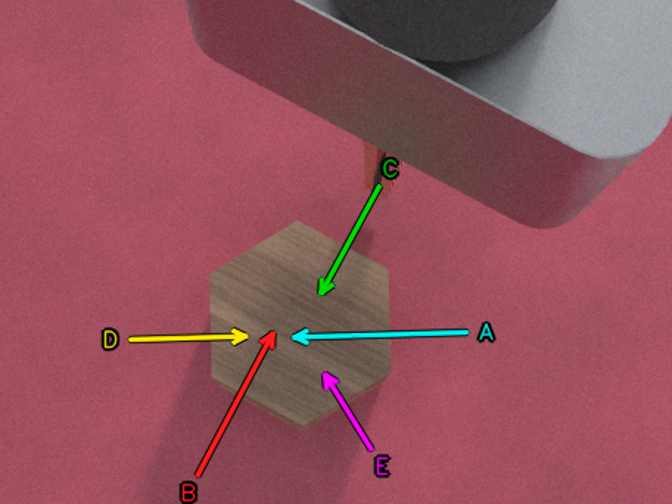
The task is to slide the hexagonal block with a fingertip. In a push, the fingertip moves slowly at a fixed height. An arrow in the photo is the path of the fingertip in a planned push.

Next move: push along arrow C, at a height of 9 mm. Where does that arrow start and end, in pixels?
From [379, 186] to [321, 292]

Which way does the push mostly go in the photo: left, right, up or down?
down

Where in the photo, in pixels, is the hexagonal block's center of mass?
[300, 331]

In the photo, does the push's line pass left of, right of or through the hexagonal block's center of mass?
Through it

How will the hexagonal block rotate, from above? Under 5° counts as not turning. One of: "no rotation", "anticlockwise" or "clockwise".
no rotation
